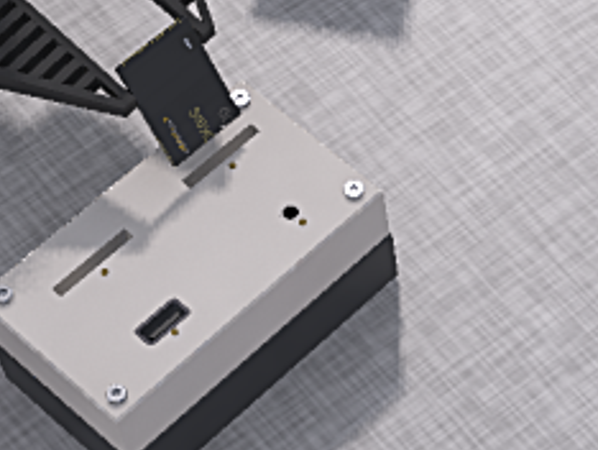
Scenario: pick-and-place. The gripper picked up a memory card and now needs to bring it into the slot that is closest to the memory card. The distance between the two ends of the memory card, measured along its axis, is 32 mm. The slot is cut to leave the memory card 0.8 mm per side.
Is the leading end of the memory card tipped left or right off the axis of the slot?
right

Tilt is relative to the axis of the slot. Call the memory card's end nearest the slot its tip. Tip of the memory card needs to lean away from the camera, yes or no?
Yes

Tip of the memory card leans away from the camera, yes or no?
No

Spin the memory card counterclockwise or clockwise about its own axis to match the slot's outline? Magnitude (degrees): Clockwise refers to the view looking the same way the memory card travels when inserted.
0°
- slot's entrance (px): (220, 155)
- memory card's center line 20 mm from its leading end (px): (172, 79)
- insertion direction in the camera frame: [0.00, 0.47, 0.88]
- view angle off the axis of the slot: 36°
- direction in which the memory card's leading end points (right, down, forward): [0.37, 0.72, 0.58]
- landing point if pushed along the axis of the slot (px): (211, 155)
